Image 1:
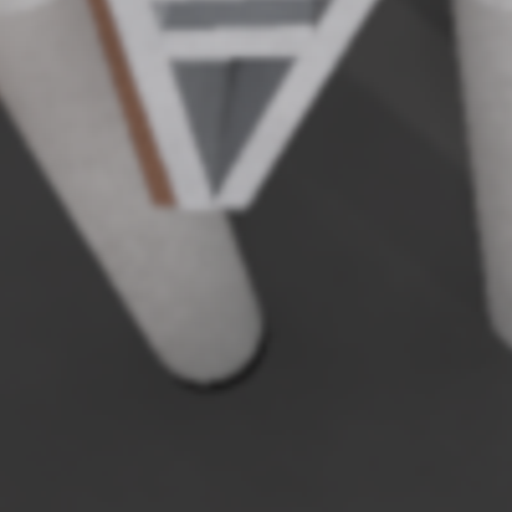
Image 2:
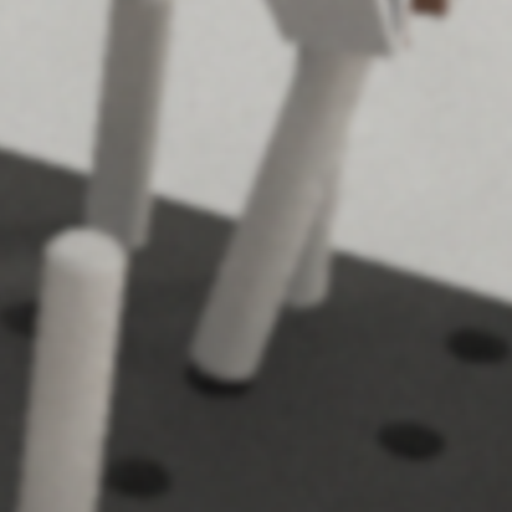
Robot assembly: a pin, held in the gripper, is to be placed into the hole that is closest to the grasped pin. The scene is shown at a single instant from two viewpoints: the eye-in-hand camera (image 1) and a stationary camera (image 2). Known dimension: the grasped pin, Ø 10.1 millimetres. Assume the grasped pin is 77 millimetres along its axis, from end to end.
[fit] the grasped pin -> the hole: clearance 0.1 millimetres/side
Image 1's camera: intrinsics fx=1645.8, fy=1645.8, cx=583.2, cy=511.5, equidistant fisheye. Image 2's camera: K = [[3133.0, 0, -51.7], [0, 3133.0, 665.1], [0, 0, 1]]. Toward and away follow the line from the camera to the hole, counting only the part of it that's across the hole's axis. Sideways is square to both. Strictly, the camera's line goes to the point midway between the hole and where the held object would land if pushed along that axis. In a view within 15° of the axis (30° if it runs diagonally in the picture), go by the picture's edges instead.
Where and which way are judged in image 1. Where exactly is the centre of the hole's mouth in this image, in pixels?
(213, 341)
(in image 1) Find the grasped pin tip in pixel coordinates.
(207, 329)
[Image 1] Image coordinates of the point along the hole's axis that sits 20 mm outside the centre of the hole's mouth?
(164, 241)
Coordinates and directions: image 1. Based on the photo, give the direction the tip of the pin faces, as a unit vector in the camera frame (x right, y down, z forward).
[-0.09, 0.16, 0.98]
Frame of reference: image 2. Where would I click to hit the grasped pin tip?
(220, 365)
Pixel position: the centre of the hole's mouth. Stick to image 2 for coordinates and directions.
(218, 378)
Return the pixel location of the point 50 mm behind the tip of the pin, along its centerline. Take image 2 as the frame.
(329, 78)
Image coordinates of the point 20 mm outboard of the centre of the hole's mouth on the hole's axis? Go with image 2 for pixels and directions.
(235, 265)
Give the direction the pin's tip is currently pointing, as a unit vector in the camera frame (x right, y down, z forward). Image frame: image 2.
[-0.26, 0.75, 0.60]
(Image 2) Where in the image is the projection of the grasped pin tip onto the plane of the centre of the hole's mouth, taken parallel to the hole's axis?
(218, 378)
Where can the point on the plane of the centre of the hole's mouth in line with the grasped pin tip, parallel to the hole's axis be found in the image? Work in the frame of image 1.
(213, 341)
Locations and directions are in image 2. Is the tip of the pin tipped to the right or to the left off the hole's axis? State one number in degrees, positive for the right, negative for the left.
-11
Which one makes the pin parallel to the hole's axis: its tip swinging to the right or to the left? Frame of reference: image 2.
right
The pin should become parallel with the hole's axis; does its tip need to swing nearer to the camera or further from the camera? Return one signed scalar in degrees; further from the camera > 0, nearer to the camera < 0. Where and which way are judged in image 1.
-11
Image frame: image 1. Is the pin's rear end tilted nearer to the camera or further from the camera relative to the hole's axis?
nearer
